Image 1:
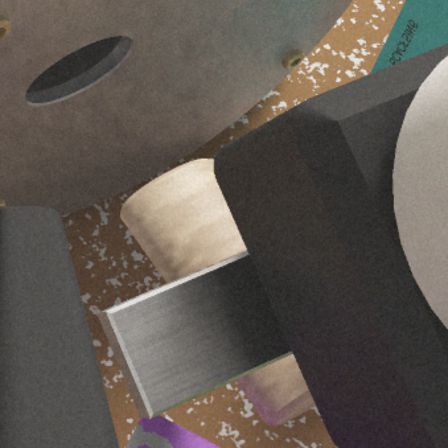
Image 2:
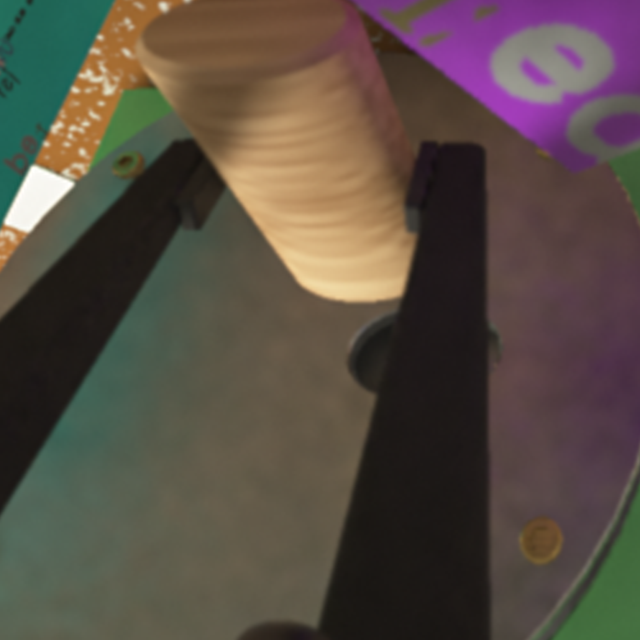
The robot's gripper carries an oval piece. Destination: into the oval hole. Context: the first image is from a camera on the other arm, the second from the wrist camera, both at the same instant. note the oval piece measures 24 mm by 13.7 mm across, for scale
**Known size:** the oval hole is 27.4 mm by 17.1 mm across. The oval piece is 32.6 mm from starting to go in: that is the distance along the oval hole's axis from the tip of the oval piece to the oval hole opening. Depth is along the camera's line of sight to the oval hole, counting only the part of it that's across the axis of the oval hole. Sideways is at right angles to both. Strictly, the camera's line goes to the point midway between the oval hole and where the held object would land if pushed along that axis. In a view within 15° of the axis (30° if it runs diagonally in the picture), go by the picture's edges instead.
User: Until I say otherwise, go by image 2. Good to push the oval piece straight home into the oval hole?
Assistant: Yes. It's lined up and straight, so push it straight in.
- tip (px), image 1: (165, 184)
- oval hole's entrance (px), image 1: (79, 71)
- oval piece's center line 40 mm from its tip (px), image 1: (284, 345)
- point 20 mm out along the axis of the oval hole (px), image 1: (130, 138)
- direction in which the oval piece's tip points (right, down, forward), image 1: [-0.49, -0.73, 0.47]
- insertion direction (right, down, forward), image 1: [-0.49, -0.73, 0.48]
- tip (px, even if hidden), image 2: (373, 261)
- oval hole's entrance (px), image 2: (424, 350)
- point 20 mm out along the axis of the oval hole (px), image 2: (396, 302)
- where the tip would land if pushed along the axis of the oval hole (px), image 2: (421, 346)
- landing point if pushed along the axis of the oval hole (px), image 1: (81, 72)
